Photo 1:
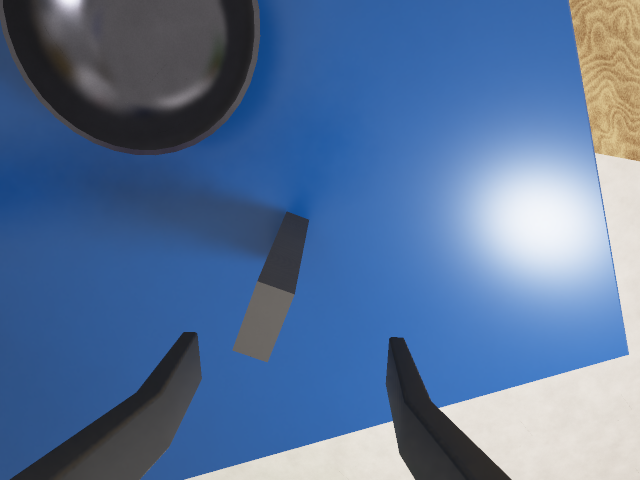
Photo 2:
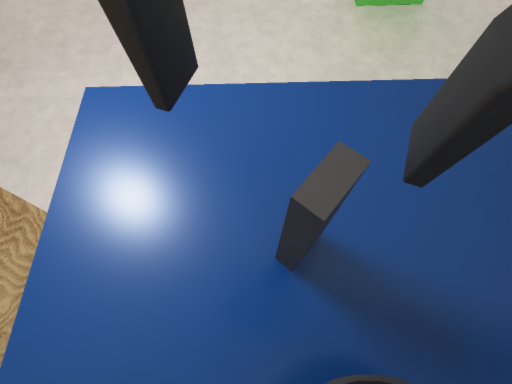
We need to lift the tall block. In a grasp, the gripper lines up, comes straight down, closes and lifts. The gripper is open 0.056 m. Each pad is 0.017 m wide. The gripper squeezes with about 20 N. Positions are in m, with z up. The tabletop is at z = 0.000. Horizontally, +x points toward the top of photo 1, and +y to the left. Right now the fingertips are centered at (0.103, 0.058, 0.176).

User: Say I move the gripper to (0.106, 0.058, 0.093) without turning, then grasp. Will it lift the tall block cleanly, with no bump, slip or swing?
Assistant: No
